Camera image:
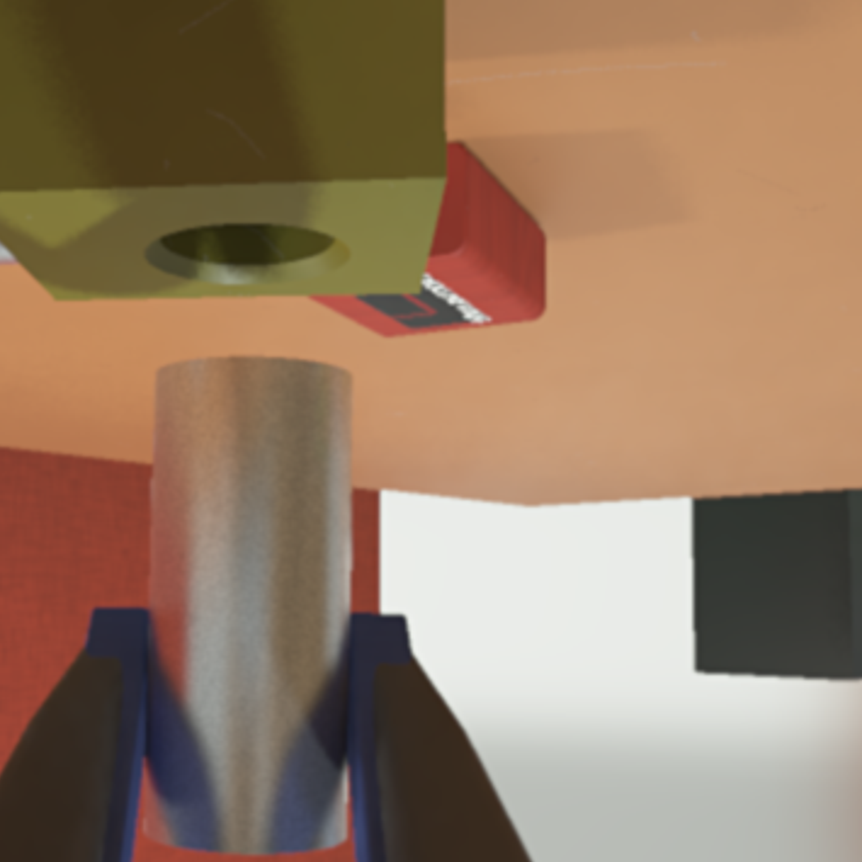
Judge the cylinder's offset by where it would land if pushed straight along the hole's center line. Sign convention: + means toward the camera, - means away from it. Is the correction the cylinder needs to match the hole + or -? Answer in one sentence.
The correction is -.
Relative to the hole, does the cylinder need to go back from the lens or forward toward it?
Back from the lens, 21.1 mm.
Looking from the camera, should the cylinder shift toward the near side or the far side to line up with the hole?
Far side
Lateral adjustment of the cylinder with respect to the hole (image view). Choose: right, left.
Left
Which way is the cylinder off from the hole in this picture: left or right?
right
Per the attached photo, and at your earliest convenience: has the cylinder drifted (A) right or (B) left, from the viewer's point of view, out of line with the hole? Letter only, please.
A
